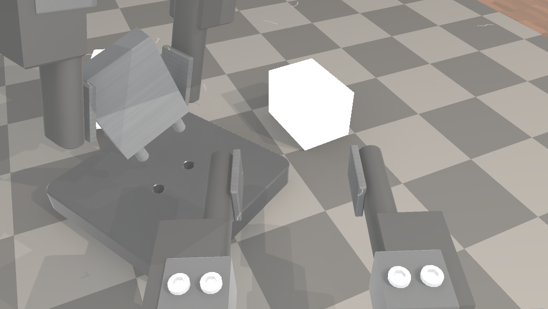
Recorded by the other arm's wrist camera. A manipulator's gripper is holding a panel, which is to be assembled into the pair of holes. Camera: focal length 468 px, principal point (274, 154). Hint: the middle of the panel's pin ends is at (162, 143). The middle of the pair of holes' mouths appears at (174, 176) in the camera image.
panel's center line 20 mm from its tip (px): (141, 110)
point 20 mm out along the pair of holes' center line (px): (167, 140)
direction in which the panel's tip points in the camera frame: [0.20, 0.57, 0.80]
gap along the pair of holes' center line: 21 mm
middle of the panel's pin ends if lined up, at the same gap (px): (166, 137)
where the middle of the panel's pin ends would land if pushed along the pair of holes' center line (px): (170, 182)
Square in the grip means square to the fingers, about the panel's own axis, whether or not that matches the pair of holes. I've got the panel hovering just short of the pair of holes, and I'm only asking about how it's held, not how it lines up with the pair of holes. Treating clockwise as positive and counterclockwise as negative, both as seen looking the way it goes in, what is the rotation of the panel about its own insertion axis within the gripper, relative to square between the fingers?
15°
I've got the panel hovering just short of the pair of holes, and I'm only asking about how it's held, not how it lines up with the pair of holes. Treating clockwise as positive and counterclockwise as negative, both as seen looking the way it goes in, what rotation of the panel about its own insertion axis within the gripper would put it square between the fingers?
-15°
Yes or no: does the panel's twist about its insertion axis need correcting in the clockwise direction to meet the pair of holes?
No
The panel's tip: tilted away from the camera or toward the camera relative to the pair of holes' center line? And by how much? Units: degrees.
away, 10°
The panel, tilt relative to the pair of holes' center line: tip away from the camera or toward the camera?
away
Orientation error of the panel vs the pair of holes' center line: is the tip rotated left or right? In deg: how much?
right, 15°
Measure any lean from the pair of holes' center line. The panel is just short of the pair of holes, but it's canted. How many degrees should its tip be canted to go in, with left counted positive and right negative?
+15°
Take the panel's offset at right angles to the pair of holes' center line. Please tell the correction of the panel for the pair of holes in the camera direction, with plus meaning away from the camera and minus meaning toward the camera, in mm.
+3 mm
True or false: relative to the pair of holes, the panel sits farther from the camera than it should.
False
